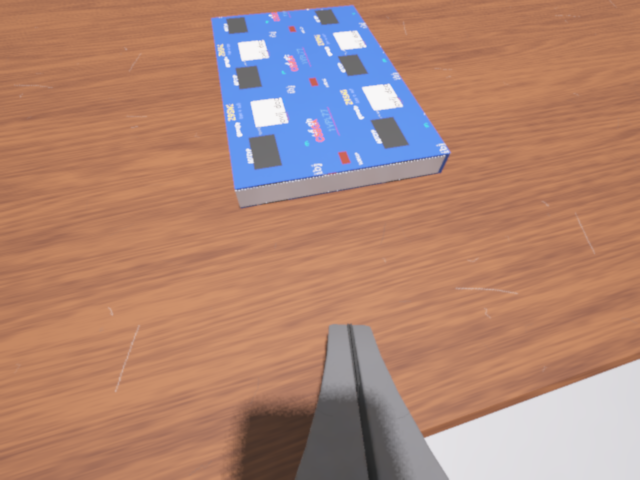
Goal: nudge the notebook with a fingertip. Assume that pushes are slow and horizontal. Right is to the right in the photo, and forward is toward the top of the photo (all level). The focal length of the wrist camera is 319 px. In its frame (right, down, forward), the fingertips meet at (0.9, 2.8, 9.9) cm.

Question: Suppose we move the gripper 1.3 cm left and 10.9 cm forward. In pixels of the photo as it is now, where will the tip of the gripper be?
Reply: (312, 109)

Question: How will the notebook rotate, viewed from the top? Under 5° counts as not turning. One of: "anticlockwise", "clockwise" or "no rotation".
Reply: no rotation

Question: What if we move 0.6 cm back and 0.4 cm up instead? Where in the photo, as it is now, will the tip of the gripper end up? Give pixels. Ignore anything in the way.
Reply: (351, 347)
